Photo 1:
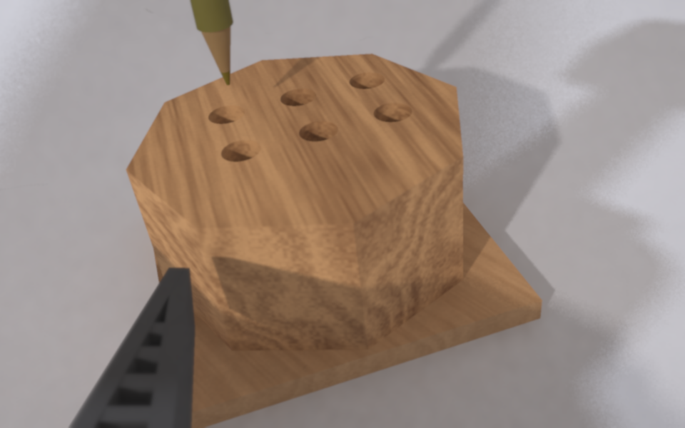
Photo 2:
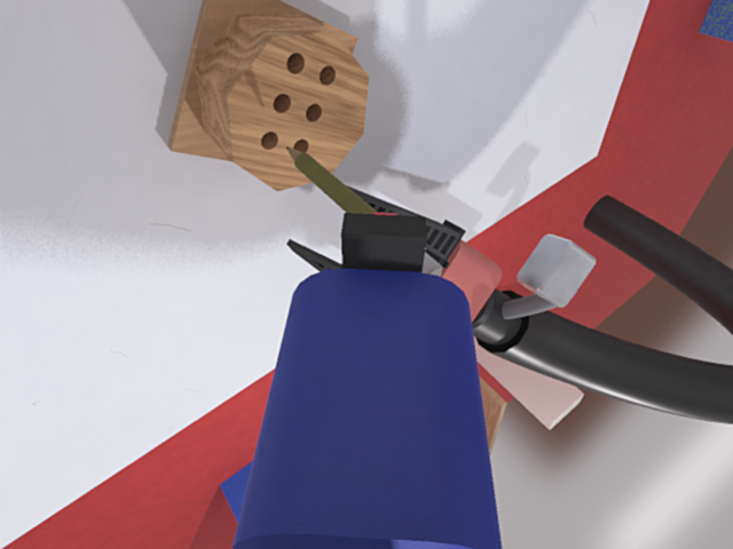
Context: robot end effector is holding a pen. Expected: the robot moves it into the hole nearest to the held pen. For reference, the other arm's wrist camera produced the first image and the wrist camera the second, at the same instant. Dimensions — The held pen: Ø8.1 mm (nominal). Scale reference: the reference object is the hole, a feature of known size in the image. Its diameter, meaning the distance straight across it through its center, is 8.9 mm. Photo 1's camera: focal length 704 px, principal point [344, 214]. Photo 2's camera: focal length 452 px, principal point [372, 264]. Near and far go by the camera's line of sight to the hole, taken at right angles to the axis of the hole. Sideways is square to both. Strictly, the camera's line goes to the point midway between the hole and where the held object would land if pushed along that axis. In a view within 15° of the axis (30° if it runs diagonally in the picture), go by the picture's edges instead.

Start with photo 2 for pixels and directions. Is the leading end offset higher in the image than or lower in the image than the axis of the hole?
Higher
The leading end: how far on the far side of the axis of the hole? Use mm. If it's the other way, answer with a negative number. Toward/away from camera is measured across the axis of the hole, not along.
+2
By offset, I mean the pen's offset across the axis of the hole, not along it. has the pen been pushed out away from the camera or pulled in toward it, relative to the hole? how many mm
pushed out away from the camera, 2 mm
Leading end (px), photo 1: [228, 84]
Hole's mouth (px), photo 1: [226, 114]
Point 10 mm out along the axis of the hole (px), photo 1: [217, 77]
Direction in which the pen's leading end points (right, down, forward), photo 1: [0.10, 0.79, 0.61]
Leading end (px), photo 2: [286, 147]
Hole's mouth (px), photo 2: [269, 140]
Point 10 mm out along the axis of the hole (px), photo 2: [279, 150]
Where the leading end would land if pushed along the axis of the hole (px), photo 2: [277, 138]
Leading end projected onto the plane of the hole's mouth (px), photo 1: [235, 119]
